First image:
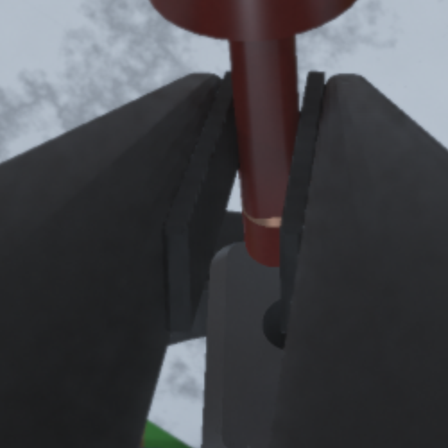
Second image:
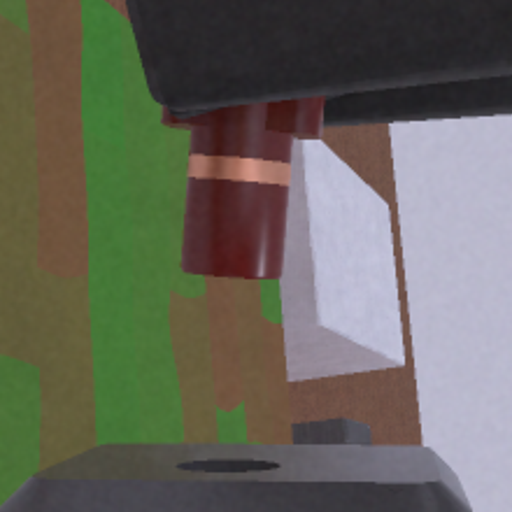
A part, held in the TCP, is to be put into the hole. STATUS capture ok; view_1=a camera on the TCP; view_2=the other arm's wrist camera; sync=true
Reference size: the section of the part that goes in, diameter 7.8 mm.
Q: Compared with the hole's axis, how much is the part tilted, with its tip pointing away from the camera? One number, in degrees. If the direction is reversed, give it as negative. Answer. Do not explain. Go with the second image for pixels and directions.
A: 4
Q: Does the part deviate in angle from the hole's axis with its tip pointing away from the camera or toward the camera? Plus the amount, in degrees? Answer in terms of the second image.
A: Away, 4°
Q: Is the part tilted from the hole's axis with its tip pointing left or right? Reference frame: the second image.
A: Left
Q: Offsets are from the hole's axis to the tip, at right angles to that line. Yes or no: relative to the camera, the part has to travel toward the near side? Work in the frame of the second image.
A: No
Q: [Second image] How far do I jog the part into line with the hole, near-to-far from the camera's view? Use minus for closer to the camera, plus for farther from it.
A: +2.4 mm
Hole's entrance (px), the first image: x=294, y=322
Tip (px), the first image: x=278, y=240
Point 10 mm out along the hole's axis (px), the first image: x=297, y=266
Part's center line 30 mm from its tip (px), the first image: x=264, y=45
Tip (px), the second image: x=231, y=275
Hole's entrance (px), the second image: x=228, y=465
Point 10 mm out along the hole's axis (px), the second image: x=230, y=337
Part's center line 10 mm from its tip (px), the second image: x=241, y=145
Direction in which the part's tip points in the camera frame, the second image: [-0.08, 1.00, 0.04]
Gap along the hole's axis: 14.8 mm
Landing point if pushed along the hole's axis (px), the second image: x=228, y=469
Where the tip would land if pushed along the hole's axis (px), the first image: x=276, y=326
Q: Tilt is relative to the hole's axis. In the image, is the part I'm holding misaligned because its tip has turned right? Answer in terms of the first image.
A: Yes
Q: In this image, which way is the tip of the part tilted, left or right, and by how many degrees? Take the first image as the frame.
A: Right, 4 degrees
